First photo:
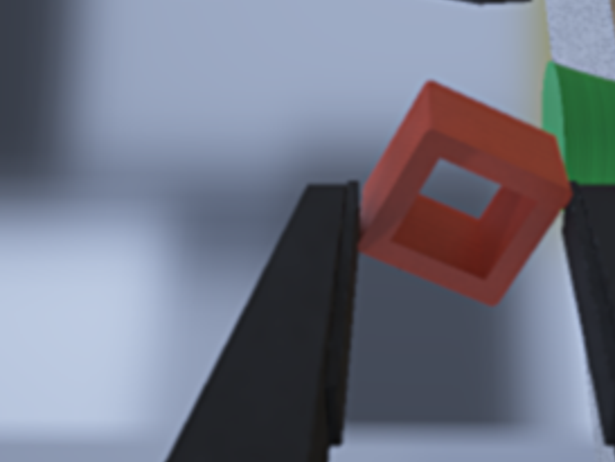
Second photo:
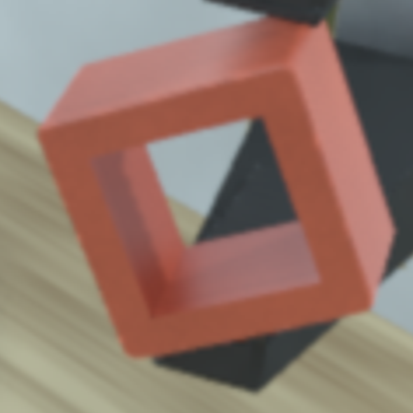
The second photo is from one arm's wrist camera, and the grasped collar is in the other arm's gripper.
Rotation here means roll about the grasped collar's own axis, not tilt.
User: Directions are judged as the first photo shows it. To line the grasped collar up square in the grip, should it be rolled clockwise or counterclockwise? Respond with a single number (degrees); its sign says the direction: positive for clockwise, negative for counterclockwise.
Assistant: -27
